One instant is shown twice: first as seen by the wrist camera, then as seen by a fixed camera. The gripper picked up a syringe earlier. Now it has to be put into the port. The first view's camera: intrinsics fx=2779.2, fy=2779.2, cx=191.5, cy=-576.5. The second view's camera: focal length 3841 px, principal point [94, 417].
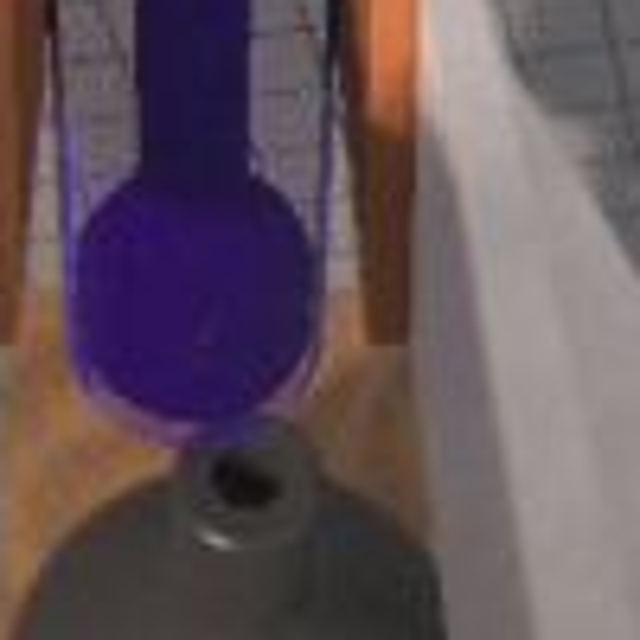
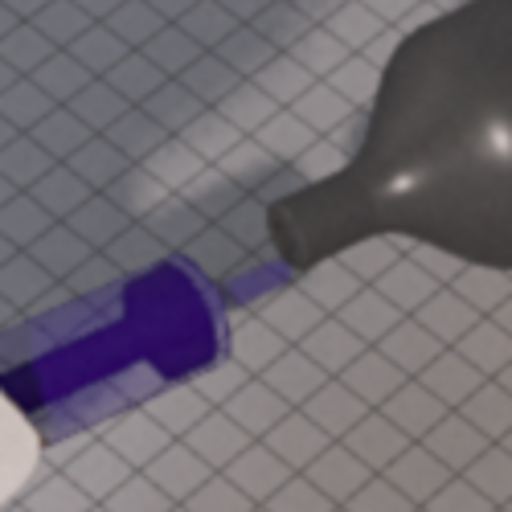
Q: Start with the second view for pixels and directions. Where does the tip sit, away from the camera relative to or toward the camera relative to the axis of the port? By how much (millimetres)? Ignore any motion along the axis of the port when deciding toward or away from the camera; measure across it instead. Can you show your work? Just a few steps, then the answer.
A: The second view: tip at [284, 269], port at [284, 238]
The first view: tip at [195, 435], port at [247, 475]
Let g be the gap along the axis, d the offset away from the second view's camera, and s the offset downward in the second view
s ≈ 3.9 mm
In the second view it looks 1.9 mm out along the axis: 0.92 g + 0.38 d = 1.9
In the first view it looks 2.5 mm out along the axis: 0.49 g + 0.75 d + 0.44 s = 2.5
Solving: g = 2.2 mm, d = -0.4 mm
=> Toward, 0.4 mm
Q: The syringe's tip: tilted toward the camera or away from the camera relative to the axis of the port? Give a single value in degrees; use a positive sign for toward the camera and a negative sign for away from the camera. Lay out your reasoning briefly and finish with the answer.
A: If it were straight, the syringe would be seen about 68° from end-on
It's seen about 66° from end-on
Its tail end leans 68 - 66 = 2° toward the camera, so its tip points away from the camera
=> -2
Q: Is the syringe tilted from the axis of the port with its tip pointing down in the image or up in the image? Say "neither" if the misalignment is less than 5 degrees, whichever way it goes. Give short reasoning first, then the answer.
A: Tip at [284, 269]
30 mm back along its center line: [99, 354]
If it were straight, that would be at [98, 359]
The difference has a component of 4.0 px up in the image
At about 7.42 px/mm, that's 4.0 / 7.42 = 0.5 mm
Its tail end leans asin(0.5 / 30) = 1° that way, so its tip points down in the image
=> neither
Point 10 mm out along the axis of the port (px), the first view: [249, 396]
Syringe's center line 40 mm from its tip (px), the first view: [193, 94]
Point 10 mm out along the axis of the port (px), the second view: [223, 267]
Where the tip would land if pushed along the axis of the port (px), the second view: [298, 263]
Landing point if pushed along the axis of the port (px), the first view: [195, 453]
